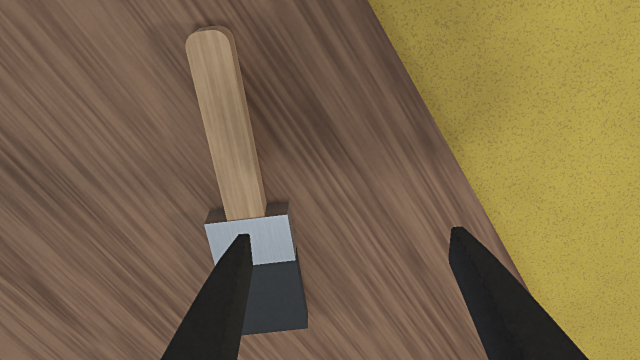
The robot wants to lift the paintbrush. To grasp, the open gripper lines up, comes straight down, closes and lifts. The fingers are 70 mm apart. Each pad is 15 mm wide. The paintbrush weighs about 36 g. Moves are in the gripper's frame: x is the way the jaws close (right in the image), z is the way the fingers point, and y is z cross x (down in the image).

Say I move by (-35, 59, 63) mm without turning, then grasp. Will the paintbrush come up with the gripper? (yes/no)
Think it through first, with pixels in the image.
Open fingertips: (208, 278) and (342, 273)
Their height above the table: 4 mm
Way in: clear.
The fingers overlap it by 8 mm from their tips.
Width at the pads: 41 mm
Once gripped, the pads press on it about 10° from head-on.
Weight: about 36 g
Center of mass: (248, 220), 36 mm horizontally from the middle of where it's gripped
The pads can hold that.
Answer: yes

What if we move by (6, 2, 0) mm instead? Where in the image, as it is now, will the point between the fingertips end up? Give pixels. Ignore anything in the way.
(367, 251)

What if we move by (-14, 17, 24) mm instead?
(313, 251)

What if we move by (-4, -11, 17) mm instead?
(335, 198)

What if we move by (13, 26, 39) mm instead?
(373, 247)

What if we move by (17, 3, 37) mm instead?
(384, 202)

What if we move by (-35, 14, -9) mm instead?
(251, 298)

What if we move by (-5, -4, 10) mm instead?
(336, 224)

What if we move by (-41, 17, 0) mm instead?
(238, 289)
